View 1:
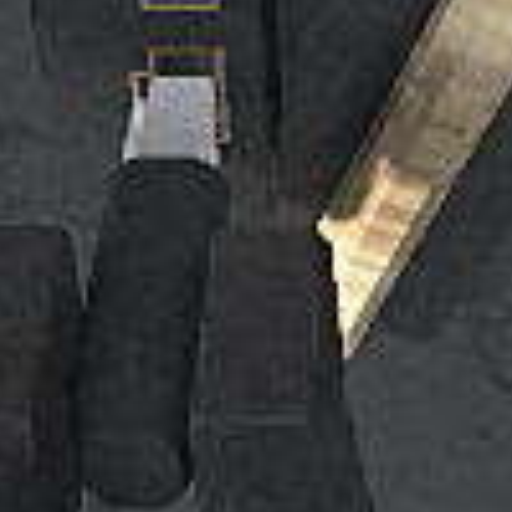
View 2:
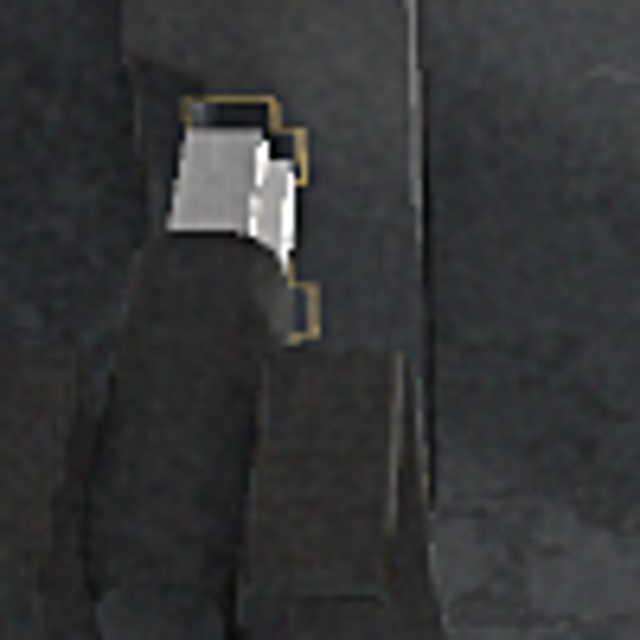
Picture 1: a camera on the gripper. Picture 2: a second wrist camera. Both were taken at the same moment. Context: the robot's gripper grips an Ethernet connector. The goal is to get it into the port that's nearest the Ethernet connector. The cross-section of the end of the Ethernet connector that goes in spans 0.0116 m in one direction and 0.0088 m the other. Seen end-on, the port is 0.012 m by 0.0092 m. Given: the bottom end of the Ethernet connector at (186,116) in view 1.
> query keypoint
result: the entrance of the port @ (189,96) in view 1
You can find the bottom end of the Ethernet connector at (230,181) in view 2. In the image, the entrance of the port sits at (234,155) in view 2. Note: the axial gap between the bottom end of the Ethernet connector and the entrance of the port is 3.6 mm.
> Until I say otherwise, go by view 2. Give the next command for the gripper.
It's lined up and straight, so push it straight in.
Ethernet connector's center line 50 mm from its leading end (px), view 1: (132,471)
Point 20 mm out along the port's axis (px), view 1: (170,216)
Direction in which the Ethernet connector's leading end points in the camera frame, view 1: [0.02, -0.65, 0.76]
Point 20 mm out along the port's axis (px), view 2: (211,308)
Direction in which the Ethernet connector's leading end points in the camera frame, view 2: [0.02, -0.67, 0.75]
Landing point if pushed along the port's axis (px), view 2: (234,155)
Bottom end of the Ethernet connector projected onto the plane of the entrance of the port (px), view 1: (189,96)

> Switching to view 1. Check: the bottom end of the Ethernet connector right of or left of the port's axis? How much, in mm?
0.0 mm

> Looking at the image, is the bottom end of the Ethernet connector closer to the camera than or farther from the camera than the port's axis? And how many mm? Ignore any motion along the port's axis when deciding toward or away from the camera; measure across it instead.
0.0 mm
